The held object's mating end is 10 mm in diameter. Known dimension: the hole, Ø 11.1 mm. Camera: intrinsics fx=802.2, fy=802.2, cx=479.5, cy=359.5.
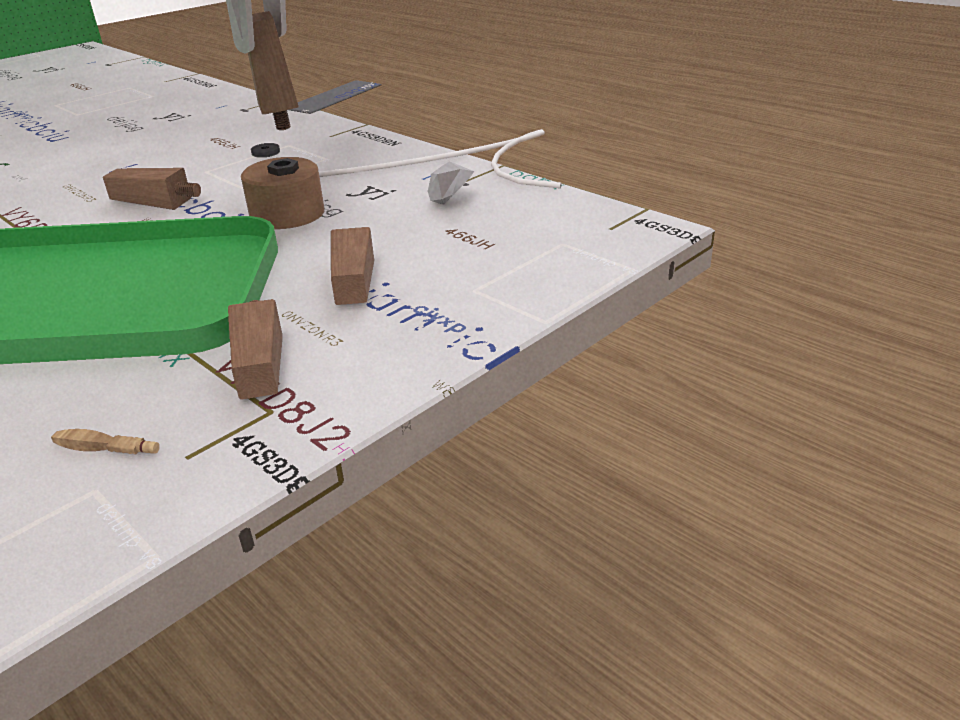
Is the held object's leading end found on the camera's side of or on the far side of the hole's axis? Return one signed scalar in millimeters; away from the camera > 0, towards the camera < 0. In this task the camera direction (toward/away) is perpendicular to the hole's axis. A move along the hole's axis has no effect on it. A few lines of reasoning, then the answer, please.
Tip at (283, 127), hole at (282, 163)
Gap along the axis ≈ 21.7 mm
Pushed straight in, it lands at (289, 159)
Its miss has a component of 3.3 px away from the camera
Scale that way ≈ 0.5 px/mm
Offset = 3.3 / 0.5 = 6.6 mm
So: 6.6
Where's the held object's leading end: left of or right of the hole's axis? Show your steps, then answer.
Tip at (283, 127), hole at (282, 163)
Gap along the axis ≈ 21.7 mm
Pushed straight in, it lands at (289, 159)
Its miss has a component of 7.4 px right
Scale that way ≈ 1.51 px/mm
Offset = 7.4 / 1.51 = 4.9 mm
So: Right
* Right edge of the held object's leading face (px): (290, 126)
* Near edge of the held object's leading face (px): (284, 130)
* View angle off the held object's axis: 69°
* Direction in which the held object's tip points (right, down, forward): [0.08, 0.77, 0.63]
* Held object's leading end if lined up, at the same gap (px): (276, 131)
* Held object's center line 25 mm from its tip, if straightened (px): (276, 89)
